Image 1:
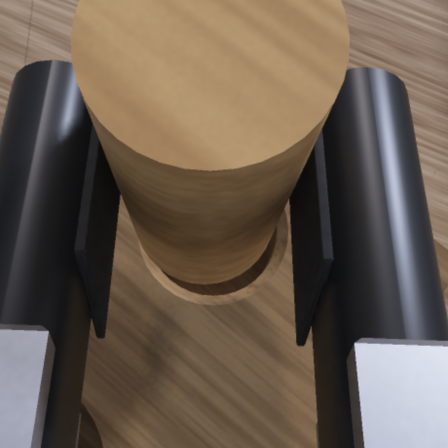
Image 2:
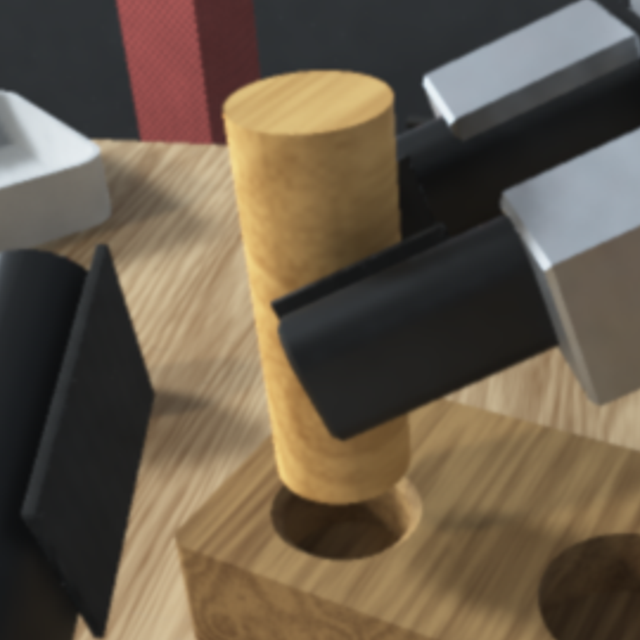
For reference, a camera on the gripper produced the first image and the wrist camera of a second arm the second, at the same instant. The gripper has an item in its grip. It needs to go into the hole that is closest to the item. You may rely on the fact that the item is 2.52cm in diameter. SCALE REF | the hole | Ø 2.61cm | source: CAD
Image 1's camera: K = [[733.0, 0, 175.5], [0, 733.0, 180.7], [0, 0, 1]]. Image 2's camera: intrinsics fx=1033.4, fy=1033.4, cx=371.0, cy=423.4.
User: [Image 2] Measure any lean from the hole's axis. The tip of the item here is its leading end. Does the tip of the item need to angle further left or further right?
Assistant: Further left
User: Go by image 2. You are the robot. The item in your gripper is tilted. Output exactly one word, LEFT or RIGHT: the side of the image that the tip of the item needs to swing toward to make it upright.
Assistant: LEFT
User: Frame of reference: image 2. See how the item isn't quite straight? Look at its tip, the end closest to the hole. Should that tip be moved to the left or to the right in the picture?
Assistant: Left
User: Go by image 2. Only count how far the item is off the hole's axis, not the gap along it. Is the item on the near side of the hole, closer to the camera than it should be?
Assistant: Yes
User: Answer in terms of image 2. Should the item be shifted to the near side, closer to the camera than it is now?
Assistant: No
